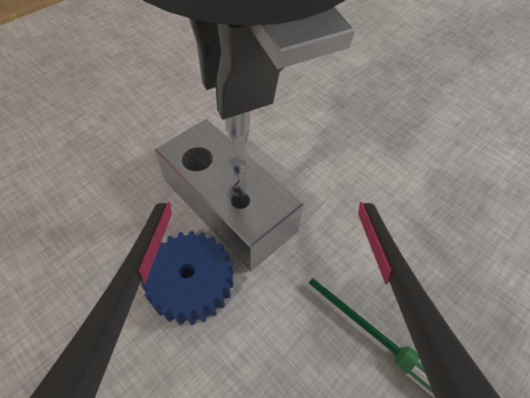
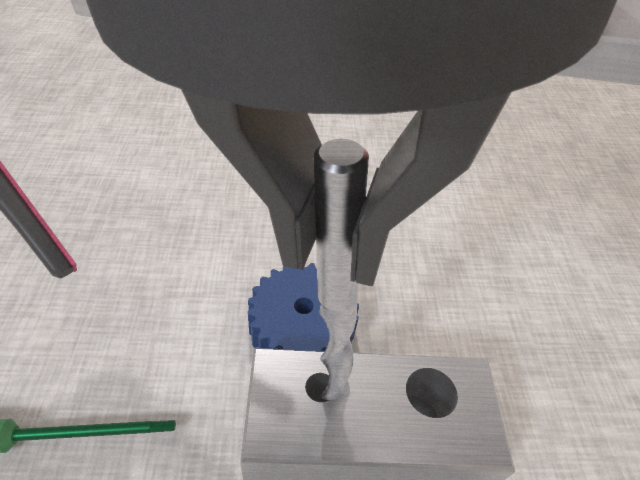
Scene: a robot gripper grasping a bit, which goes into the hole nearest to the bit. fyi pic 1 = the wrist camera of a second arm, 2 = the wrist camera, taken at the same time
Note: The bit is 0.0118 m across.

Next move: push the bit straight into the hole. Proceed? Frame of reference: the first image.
Not yet. Tilt the bit's rear end 2 degrees to the left and 5 degrees away from the viewer, pivoting on its lower end. Shift the bit 2 mm to the right and 6 mm toward the viewer. Then push it straight in.
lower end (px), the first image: (237, 192)
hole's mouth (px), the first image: (240, 200)
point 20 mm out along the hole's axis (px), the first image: (239, 181)
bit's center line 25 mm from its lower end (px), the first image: (237, 170)
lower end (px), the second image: (335, 392)
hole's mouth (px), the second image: (320, 387)
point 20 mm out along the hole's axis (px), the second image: (324, 363)
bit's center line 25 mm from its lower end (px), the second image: (336, 361)
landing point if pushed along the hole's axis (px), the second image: (335, 393)
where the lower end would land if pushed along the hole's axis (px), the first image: (237, 192)
